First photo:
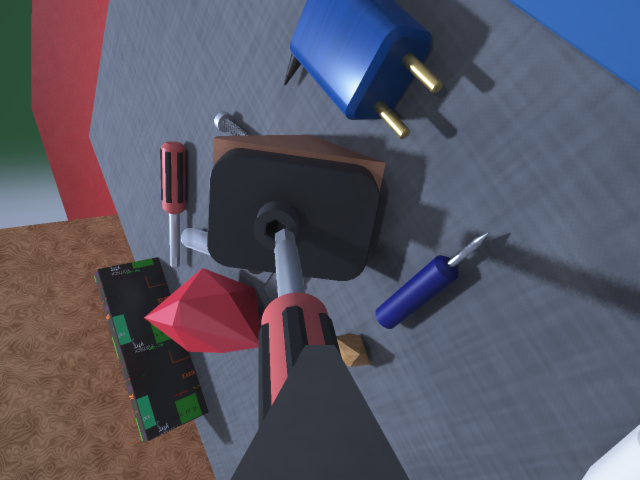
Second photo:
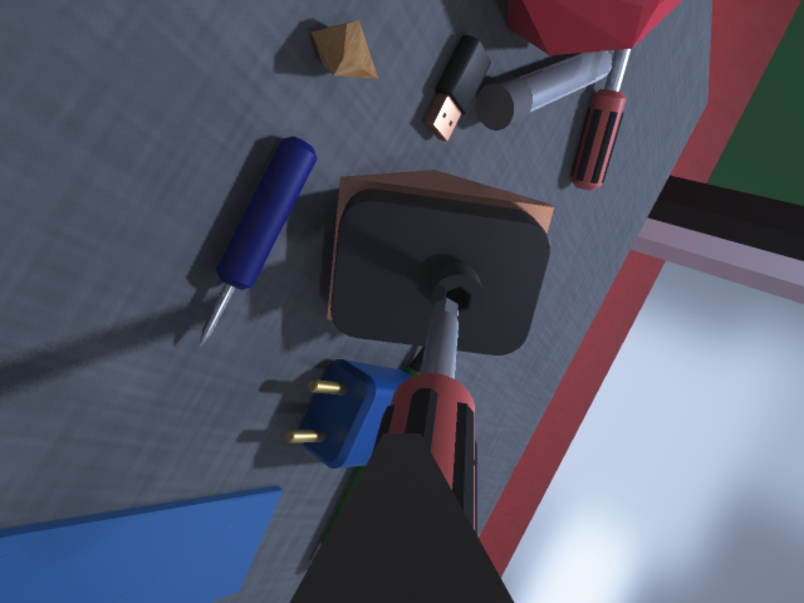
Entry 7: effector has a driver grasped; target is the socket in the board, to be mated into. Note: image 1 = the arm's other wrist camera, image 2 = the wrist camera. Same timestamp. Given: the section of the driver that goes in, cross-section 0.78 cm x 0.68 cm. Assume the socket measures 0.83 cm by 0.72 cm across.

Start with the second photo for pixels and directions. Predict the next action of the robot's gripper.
Tilt the driver's rear end 7.1° to the right and 2.7° further from the camera, pivoting on its leading end. Turn it 8.2° clockwise, as seen from its rear end. Move the driver 4 mm to the right and 1 mm further from the camera. Then push it straight in.
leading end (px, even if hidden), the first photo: (284, 237)
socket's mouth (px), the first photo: (275, 230)
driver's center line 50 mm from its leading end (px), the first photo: (295, 320)
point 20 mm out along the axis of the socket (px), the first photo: (269, 254)
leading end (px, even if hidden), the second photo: (446, 309)
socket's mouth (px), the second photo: (457, 300)
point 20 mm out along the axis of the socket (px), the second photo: (464, 330)
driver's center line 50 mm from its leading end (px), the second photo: (432, 408)
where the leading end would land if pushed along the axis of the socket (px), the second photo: (444, 300)
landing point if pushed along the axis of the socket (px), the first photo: (285, 230)
